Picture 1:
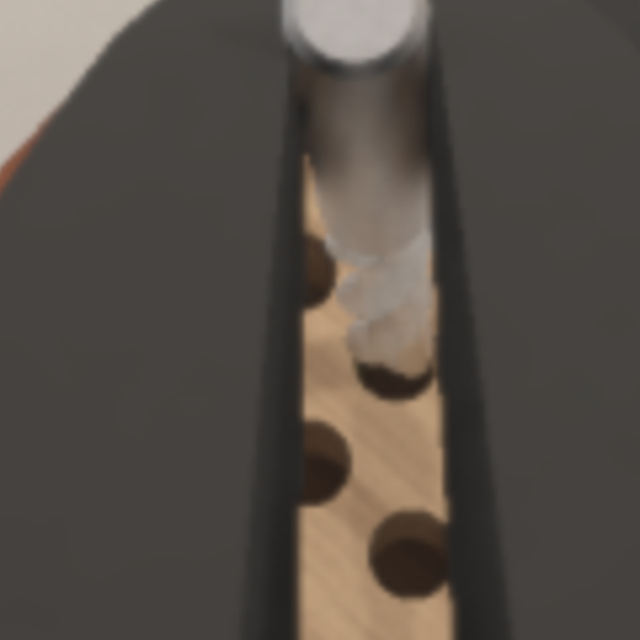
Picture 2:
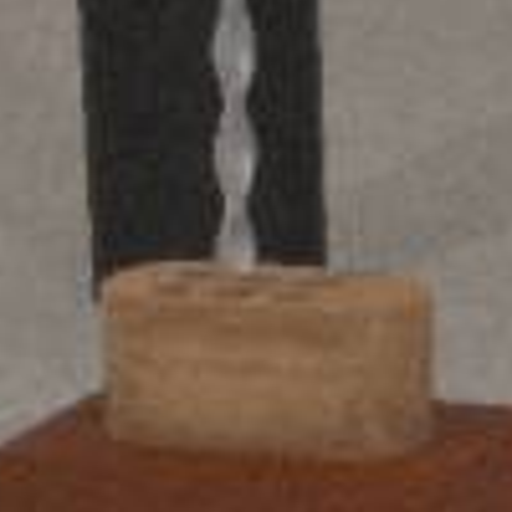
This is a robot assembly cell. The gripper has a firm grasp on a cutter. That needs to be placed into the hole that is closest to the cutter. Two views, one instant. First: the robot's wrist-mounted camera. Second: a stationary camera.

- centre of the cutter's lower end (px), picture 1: (389, 346)

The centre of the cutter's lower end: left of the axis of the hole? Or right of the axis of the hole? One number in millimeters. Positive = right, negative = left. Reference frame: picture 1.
-0.5

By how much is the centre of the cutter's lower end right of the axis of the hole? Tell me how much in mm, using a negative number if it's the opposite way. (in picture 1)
-0.5
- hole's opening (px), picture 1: (396, 358)
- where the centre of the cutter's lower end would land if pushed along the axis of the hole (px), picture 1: (389, 355)
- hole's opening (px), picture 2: (232, 293)
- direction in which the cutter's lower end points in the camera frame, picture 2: [-0.01, 0.94, 0.34]
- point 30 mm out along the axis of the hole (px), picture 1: (399, 270)
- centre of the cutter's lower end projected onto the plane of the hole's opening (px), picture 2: (236, 293)

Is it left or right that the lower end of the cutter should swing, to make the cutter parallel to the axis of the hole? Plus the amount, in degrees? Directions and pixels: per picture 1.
1° left

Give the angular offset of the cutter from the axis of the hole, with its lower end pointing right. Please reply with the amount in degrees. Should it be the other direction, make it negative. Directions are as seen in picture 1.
1
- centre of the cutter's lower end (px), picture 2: (235, 268)
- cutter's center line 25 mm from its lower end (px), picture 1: (381, 271)

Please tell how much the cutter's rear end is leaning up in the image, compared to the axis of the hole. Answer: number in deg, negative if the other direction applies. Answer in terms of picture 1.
0
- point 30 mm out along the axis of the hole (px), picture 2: (226, 92)
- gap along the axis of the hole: 3.8 mm
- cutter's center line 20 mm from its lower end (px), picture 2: (234, 134)
